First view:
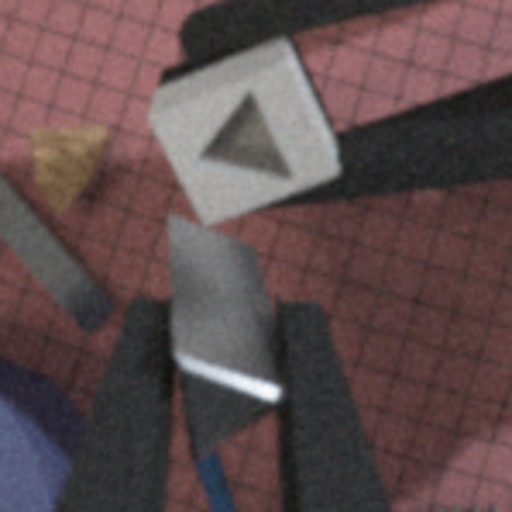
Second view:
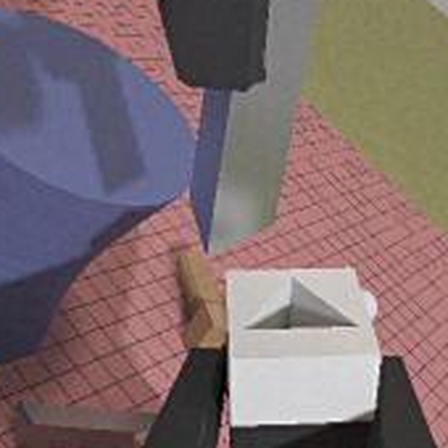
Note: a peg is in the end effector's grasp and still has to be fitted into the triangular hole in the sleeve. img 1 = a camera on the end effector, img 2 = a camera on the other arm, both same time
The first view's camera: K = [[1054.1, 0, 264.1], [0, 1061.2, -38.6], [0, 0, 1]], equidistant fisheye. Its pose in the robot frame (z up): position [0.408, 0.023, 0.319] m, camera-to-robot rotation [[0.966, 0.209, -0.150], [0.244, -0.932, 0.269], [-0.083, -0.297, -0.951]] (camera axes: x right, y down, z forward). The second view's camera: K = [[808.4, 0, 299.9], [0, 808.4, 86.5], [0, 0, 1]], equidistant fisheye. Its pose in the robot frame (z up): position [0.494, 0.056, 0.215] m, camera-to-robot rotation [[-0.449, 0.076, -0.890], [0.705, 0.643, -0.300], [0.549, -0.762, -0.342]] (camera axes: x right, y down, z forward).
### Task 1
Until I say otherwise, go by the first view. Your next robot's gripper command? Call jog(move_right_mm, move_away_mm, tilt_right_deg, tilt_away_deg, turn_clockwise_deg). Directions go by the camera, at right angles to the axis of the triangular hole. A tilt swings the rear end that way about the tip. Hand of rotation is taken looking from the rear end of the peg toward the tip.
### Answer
jog(5.4, -16.5, -5, 11, 42)
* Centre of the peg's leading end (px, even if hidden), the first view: (201, 251)
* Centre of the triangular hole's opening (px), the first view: (244, 146)
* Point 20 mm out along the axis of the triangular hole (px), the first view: (240, 201)
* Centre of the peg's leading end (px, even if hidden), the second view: (222, 231)
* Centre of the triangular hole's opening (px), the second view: (297, 309)
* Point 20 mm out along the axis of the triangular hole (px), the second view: (302, 197)
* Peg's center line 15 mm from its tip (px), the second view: (234, 157)
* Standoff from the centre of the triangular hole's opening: 7.4 mm
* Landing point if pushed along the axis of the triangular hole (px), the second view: (222, 269)
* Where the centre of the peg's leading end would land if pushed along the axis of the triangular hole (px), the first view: (203, 230)
